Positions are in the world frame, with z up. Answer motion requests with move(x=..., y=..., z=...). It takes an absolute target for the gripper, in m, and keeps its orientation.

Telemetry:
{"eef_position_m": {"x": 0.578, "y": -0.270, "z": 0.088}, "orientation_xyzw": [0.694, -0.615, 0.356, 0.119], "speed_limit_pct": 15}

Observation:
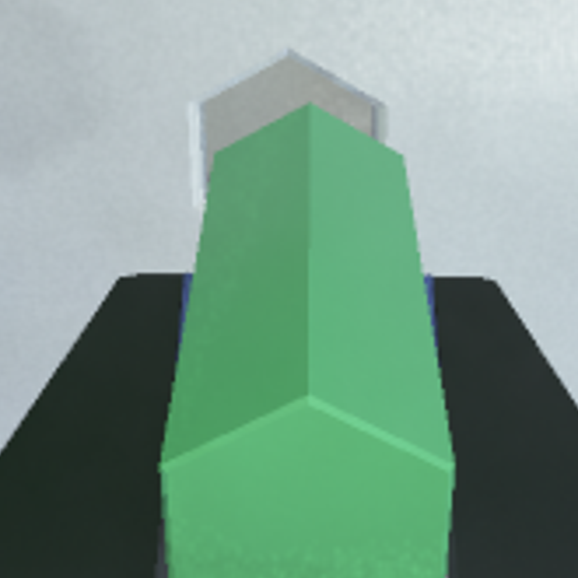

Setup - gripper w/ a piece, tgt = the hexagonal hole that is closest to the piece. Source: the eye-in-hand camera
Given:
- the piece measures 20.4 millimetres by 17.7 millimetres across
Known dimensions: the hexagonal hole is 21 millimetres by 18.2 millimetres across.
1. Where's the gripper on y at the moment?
-0.270 m
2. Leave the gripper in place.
move(x=0.578, y=-0.270, z=0.088)
